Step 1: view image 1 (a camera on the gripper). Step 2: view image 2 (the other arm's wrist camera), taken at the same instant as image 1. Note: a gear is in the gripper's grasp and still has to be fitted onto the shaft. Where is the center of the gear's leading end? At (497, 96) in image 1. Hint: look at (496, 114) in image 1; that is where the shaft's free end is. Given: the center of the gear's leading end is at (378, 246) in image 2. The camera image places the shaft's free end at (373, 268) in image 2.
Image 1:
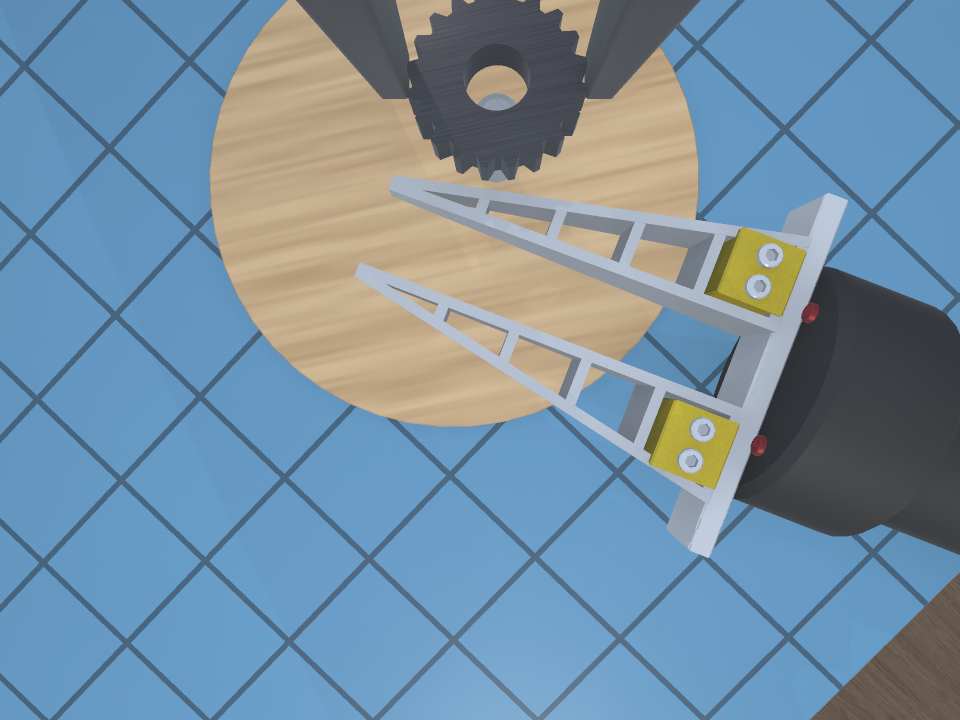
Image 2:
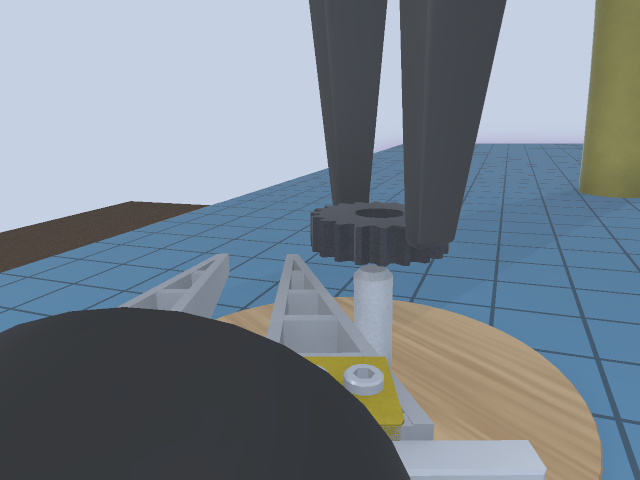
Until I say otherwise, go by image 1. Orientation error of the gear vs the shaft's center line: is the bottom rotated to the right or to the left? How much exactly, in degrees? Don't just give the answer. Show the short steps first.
Bottom at (497, 96)
10 mm back along its center line: (496, 77)
If it were straight, that would be at (497, 79)
The difference has a component of 0.4 px to the left
At about 4.4 px/mm, that's 0.4 / 4.4 = 0.1 mm
Its rear end leans asin(0.1 / 10) = 1° that way, so its bottom points to the right
So: Right, 1°
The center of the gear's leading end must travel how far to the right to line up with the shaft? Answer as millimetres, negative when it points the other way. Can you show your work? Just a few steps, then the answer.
Bottom at (497, 96), shaft at (496, 114)
Gap along the axis ≈ 6.8 mm
Pushed straight on, it lands at (496, 106)
Its miss has a component of 0.1 px to the left
Scale that way ≈ 3.94 px/mm
Offset = 0.1 / 3.94 = 0.0 mm
So: 0.0
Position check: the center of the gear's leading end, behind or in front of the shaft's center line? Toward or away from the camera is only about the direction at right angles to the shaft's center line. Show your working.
Image 1: bottom at (497, 96), shaft at (496, 114)
Image 2: bottom at (378, 246), shaft at (373, 268)
Let g be the gap along the axis, d the offset away from image 1's camera, and s the offset to the right in image 1
s ≈ 0.0 mm
In image 1 it looks 4.0 mm out along the axis: 0.34 g + 0.94 d = 4.0
In image 2 it looks 6.7 mm out along the axis: 0.95 g + 0.15 d - 0.28 s = 6.7
Solving: g = 6.8 mm, d = 1.8 mm
So: Behind
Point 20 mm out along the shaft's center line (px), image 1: (497, 81)
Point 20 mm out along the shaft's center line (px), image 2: (373, 204)
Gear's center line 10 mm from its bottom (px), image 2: (379, 214)
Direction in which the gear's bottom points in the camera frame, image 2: [0.01, 0.97, 0.24]
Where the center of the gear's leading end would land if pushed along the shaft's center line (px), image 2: (378, 267)
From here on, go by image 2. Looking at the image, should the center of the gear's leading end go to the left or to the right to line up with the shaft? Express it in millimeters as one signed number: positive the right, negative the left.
-1.6
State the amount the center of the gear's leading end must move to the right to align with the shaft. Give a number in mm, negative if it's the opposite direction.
-1.6
